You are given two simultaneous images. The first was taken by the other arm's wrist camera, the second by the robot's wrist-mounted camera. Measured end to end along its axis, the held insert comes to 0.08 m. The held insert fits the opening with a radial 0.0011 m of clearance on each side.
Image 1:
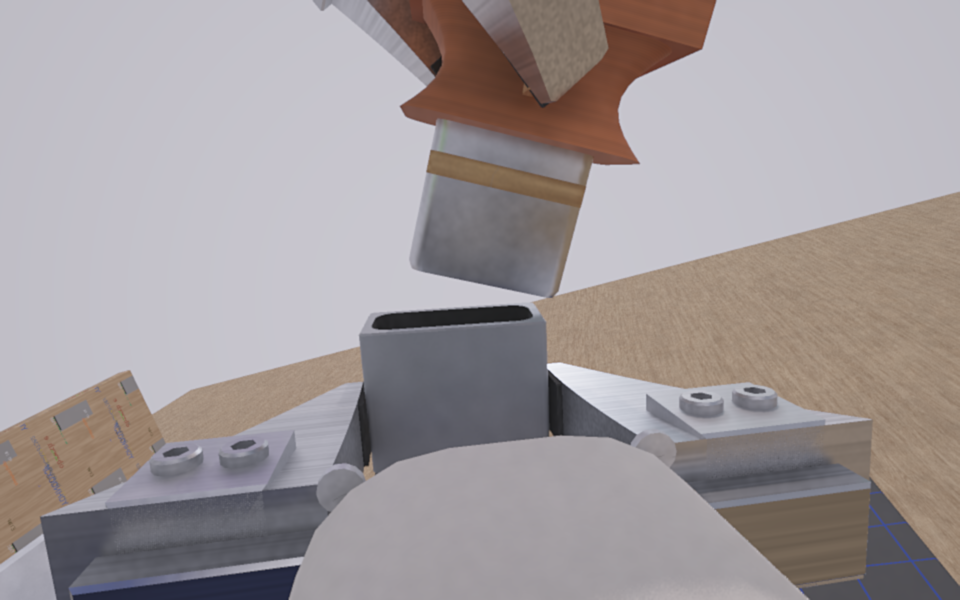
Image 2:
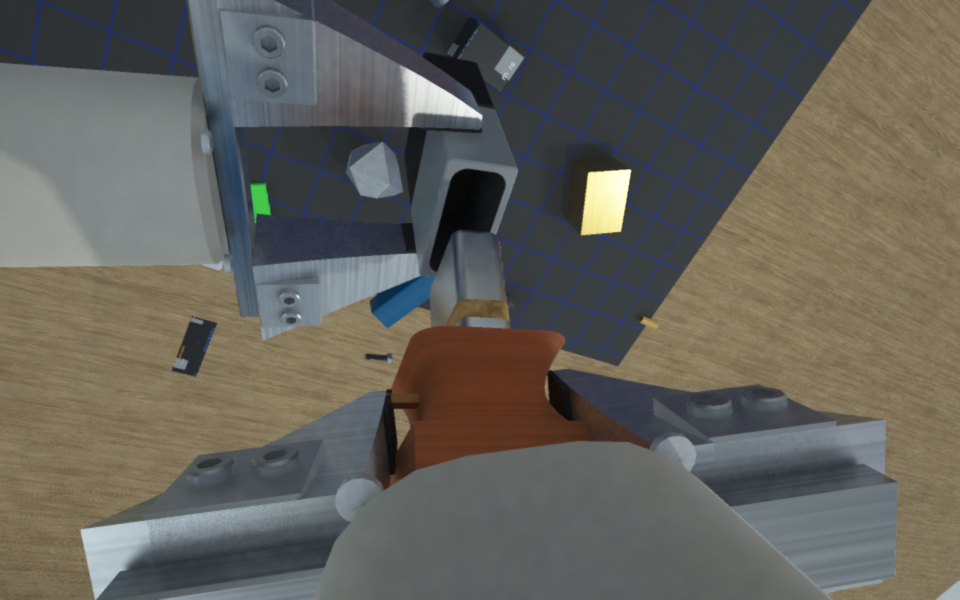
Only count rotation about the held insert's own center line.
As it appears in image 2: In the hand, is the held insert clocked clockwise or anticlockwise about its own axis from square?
Clockwise
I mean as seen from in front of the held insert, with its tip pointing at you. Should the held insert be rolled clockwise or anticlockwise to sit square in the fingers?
Clockwise
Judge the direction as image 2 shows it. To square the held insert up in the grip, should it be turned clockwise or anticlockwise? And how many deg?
13 deg anticlockwise
